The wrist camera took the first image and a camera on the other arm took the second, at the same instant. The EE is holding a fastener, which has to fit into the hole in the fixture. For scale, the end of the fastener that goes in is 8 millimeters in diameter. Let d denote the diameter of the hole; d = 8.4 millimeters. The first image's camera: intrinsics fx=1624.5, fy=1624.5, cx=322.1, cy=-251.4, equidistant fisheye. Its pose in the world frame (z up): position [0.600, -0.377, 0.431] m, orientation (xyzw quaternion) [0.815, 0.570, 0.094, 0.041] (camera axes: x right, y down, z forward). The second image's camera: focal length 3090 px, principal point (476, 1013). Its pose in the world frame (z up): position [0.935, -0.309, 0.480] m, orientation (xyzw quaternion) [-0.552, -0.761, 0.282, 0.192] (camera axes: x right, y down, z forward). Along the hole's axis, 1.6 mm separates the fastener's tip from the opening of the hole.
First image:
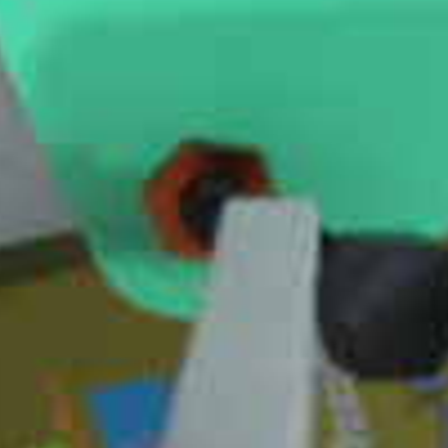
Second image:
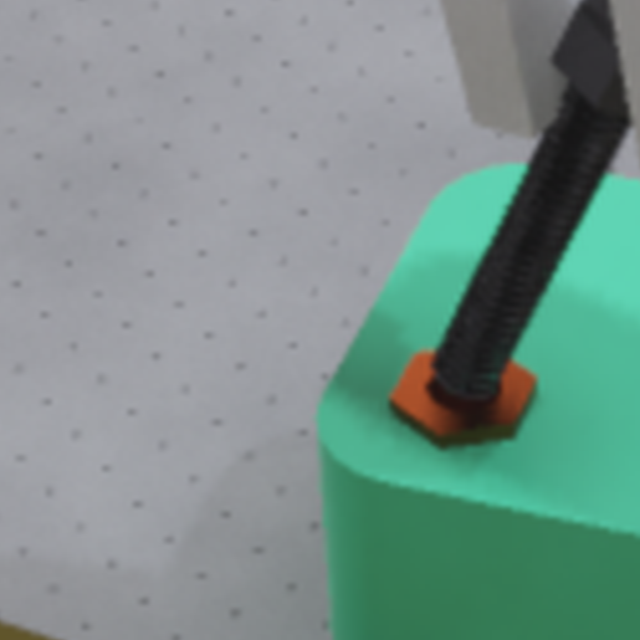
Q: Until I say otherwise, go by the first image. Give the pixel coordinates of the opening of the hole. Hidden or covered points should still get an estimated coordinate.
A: (212, 206)
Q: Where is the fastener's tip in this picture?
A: (212, 212)
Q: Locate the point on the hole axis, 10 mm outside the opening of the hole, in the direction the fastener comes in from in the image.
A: (217, 246)
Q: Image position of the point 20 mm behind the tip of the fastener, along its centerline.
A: (281, 249)
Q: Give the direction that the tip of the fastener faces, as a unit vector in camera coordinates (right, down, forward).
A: [-0.41, 0.07, 0.91]
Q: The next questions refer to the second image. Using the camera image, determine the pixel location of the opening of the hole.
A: (464, 387)
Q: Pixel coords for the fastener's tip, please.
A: (462, 375)
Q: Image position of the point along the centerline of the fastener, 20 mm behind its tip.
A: (533, 236)
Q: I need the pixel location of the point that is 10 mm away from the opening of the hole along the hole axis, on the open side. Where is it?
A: (462, 313)
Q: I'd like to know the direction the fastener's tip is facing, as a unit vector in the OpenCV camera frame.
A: [-0.37, 0.58, 0.72]
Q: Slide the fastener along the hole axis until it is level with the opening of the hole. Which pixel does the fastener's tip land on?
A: (462, 387)
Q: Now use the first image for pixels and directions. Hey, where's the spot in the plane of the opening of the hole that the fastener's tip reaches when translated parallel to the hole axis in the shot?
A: (211, 206)
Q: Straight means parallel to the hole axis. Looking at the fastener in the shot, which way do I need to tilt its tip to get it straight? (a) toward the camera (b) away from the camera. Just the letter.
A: a
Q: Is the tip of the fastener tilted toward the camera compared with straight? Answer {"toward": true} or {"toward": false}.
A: {"toward": false}
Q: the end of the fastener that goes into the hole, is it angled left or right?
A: left
